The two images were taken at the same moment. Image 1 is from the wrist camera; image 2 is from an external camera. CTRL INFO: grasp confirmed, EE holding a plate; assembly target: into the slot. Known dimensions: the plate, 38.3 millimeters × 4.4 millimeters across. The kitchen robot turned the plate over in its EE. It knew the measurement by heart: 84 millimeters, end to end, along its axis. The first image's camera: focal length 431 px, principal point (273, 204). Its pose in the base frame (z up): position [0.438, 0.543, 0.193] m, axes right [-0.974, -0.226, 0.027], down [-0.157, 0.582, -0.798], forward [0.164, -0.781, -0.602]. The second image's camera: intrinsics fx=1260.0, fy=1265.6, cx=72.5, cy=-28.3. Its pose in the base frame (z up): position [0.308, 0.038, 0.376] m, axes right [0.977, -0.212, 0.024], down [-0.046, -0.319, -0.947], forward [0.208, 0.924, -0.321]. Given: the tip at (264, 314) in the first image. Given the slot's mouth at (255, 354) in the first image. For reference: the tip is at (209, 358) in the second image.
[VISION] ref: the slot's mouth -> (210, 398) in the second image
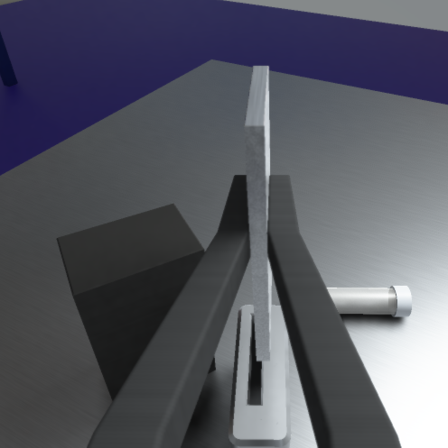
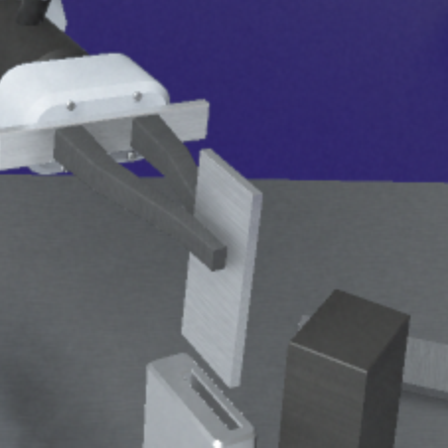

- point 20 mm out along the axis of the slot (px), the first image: (255, 322)
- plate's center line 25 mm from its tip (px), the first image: (263, 264)
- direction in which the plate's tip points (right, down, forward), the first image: [0.01, 0.81, 0.59]
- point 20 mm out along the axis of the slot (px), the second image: (213, 357)
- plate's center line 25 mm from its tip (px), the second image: (215, 305)
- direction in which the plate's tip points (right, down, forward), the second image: [-0.06, 0.95, 0.32]
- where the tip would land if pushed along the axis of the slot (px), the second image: (206, 404)
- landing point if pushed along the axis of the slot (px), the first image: (264, 350)

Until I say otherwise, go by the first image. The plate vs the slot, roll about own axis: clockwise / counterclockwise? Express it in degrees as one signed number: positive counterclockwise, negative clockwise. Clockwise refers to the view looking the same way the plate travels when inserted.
-1

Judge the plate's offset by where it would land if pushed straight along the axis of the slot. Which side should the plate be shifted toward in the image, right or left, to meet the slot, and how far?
Left, 3.2 mm

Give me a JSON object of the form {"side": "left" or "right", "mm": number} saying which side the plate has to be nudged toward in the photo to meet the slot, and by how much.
{"side": "left", "mm": 3.2}

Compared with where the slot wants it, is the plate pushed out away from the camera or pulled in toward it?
Pushed out

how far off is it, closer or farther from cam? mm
farther, 2.2 mm

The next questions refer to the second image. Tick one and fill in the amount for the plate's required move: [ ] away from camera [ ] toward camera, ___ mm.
Away from camera, 3.6 mm

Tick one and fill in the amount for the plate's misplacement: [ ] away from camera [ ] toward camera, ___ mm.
Toward camera, 3.6 mm
